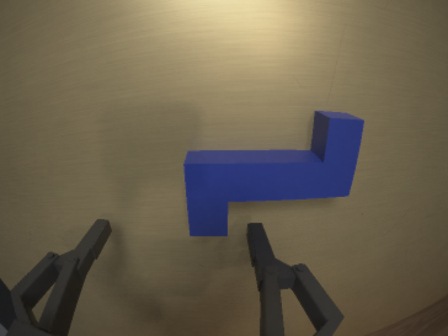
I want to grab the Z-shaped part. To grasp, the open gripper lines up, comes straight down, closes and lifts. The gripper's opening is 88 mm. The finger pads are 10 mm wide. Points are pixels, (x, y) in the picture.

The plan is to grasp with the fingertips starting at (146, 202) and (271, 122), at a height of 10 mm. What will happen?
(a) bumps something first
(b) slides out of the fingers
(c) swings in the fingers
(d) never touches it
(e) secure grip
b
